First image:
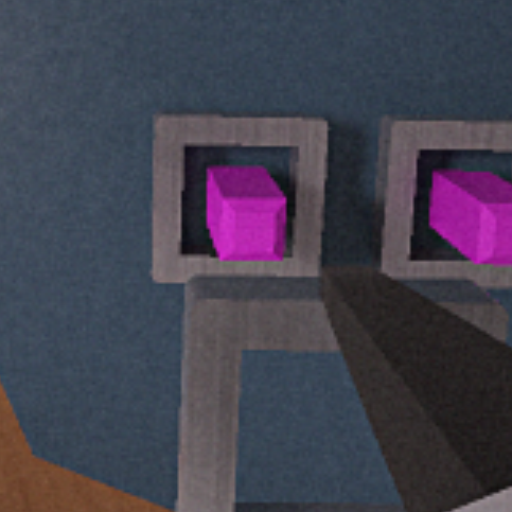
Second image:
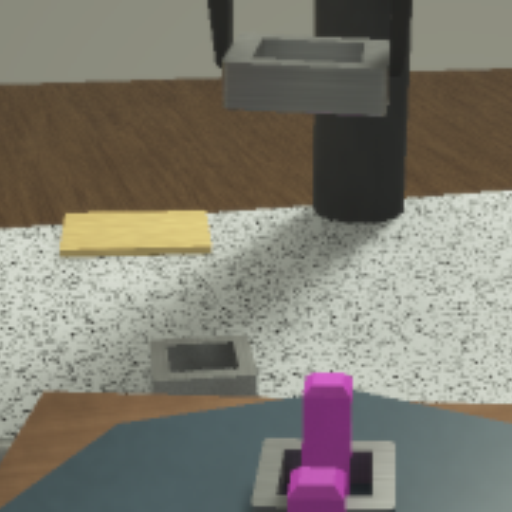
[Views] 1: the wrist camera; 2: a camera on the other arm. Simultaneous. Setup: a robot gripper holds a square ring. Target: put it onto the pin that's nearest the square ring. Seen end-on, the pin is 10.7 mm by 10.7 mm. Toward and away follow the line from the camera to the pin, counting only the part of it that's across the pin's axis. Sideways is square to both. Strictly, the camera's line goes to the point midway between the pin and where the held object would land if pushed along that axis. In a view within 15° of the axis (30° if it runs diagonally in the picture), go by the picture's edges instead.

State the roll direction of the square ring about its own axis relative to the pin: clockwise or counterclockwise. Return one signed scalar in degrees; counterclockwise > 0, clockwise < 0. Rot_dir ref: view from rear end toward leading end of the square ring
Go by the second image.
0
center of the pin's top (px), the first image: (254, 232)
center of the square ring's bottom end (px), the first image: (323, 414)
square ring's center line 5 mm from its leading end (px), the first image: (332, 433)
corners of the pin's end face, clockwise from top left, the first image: (235, 212), (275, 213), (273, 252), (233, 252)
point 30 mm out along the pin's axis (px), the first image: (281, 284)
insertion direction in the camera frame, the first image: [-0.02, -0.23, 0.97]
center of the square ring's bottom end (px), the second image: (309, 95)
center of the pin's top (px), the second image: (328, 379)
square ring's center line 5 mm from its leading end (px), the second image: (310, 70)
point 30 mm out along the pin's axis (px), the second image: (330, 253)
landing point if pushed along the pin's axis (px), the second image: (306, 378)
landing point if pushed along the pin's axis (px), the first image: (252, 260)
